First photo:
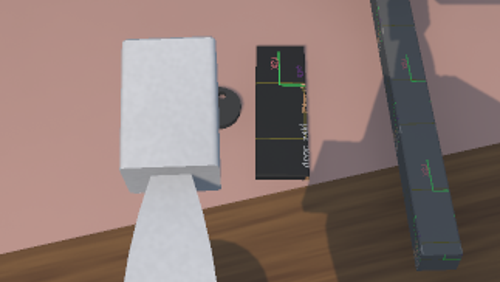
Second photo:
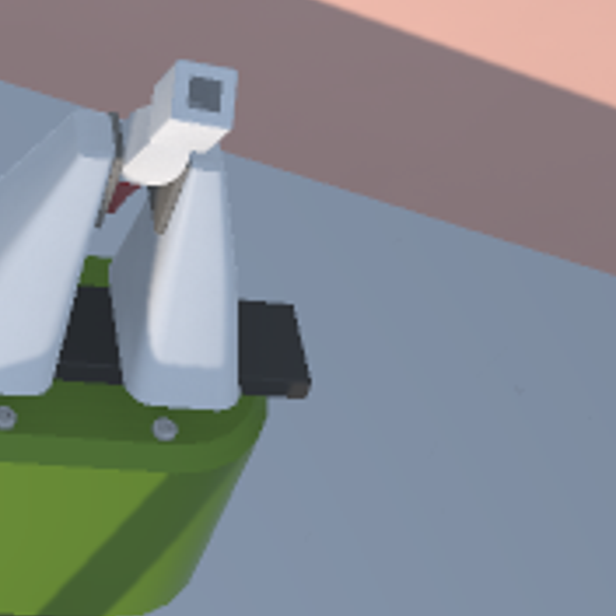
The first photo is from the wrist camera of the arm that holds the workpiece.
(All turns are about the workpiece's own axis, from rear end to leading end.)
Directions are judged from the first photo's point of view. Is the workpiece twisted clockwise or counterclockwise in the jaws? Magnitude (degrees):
4° counterclockwise
